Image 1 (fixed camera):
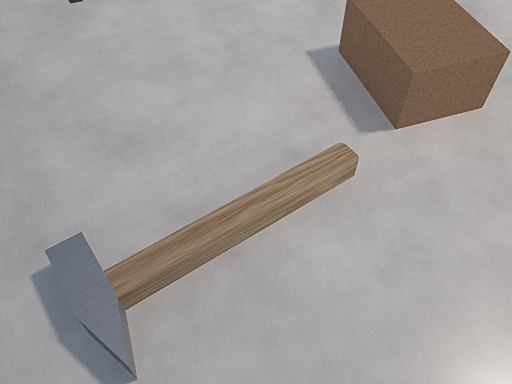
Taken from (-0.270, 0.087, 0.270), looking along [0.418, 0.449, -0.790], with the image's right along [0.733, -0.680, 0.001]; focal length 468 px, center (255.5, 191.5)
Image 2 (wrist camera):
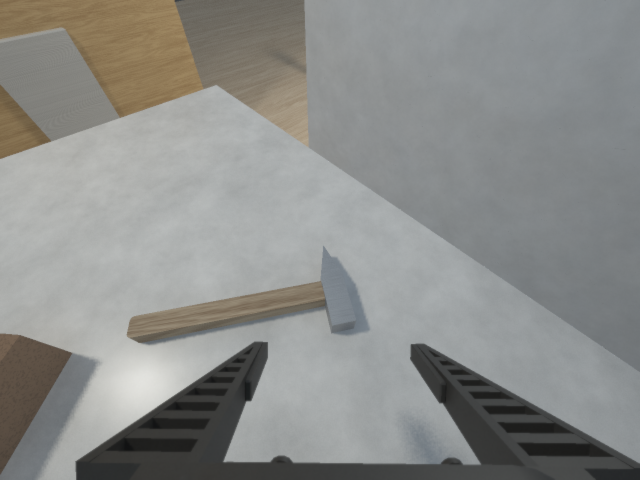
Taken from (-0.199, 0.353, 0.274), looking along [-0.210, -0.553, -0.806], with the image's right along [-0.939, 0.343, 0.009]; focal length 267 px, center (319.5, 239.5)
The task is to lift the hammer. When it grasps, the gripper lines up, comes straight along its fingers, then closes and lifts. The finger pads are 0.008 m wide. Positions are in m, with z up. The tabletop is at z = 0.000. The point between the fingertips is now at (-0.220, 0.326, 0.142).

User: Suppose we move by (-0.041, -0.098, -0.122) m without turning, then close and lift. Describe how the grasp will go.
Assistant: It's held firmly, and lifts cleanly.

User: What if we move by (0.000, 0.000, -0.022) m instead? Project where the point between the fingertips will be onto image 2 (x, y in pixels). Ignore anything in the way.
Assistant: (336, 361)

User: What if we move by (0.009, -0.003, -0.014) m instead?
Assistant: (318, 358)

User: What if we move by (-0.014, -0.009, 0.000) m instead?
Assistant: (358, 323)

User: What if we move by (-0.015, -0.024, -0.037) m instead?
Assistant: (343, 319)

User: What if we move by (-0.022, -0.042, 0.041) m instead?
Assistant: (355, 216)

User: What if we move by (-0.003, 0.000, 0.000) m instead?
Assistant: (344, 348)

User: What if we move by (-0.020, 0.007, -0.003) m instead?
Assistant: (382, 352)

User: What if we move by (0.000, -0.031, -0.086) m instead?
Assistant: (317, 340)
